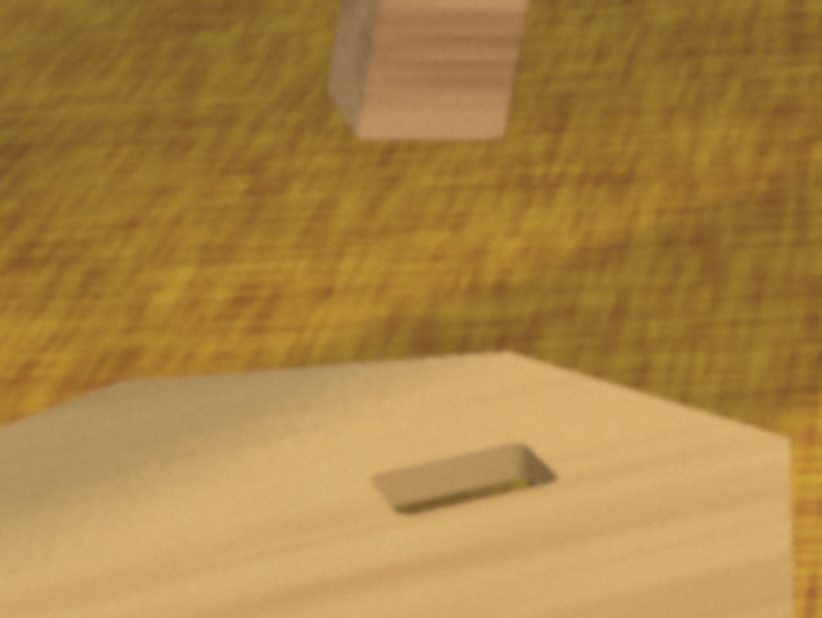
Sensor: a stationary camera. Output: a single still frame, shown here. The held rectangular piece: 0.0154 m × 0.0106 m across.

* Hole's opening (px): [463, 478]
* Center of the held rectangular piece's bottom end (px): [415, 113]
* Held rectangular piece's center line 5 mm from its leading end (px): [422, 67]
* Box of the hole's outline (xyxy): [365, 440, 562, 518]
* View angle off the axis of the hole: 68 degrees
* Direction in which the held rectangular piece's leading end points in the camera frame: [-0.17, 0.80, 0.57]
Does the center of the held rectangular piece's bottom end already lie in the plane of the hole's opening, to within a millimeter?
No
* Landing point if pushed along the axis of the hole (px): [459, 473]
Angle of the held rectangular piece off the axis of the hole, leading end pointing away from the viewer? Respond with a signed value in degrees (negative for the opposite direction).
10
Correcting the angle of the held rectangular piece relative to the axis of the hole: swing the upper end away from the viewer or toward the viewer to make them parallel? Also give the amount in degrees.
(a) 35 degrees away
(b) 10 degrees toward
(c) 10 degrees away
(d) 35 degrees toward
c
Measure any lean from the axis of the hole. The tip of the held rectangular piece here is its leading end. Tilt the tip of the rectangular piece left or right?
Right
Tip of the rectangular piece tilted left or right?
Left
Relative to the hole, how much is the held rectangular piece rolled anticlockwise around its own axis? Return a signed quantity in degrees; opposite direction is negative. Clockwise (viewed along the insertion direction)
1
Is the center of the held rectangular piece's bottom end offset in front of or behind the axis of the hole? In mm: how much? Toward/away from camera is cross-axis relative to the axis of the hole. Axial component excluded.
Behind, 1.4 mm
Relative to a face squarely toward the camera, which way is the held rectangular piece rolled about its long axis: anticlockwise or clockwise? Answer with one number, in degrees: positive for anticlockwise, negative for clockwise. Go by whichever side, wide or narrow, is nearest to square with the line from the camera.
23
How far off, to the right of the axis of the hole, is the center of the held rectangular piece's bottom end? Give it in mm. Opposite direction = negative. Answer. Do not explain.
-0.4
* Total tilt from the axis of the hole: 18 degrees
